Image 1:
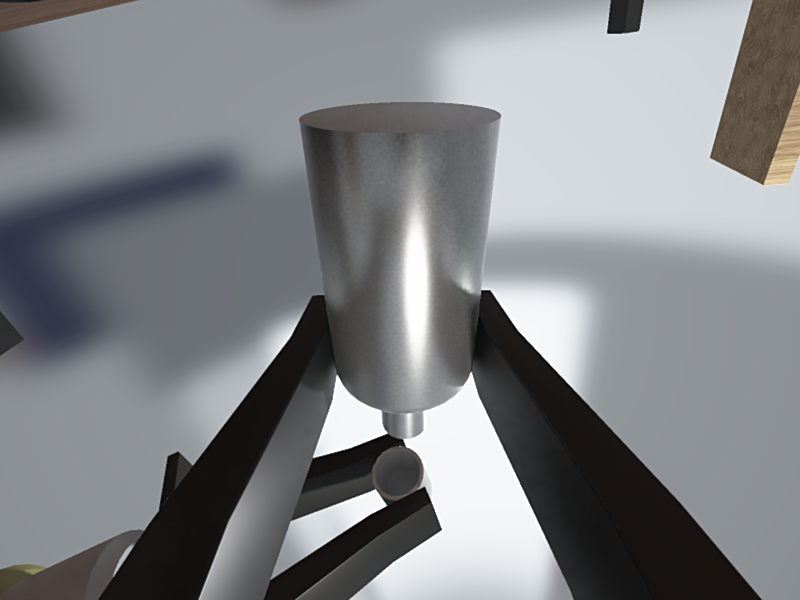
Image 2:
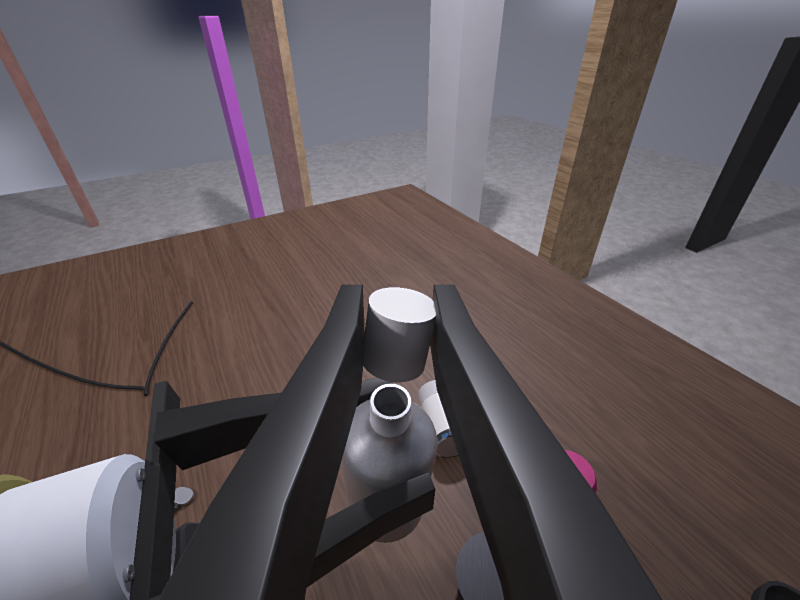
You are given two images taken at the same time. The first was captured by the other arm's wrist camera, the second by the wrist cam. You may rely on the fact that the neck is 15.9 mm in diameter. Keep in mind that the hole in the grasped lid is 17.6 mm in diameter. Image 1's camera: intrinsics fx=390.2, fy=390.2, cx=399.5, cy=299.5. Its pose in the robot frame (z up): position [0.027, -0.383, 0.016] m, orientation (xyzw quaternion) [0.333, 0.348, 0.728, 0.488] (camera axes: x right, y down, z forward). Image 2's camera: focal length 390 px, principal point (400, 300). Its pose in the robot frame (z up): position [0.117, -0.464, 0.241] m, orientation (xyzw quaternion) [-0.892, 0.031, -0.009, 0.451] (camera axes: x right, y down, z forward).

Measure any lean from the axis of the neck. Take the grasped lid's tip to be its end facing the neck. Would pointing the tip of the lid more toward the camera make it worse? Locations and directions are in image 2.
Yes
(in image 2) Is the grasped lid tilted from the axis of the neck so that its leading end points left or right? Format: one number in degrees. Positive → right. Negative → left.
-6
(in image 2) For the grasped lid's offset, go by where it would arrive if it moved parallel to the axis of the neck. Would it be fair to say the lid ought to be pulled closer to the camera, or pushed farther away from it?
pushed
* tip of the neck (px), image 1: (404, 420)
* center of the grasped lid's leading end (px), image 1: (397, 471)
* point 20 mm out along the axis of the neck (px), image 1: (405, 456)
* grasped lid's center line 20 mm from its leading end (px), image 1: (407, 490)
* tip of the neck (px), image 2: (390, 400)
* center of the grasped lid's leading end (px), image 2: (393, 361)
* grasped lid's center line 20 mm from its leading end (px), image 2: (402, 307)
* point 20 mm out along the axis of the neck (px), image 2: (392, 368)
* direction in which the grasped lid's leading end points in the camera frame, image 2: [-0.15, 0.87, 0.47]
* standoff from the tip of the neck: 28 mm
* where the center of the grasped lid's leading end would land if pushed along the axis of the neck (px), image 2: (390, 408)
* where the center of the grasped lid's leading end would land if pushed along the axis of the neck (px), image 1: (395, 423)
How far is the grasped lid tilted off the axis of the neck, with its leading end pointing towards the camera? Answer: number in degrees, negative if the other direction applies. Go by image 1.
11
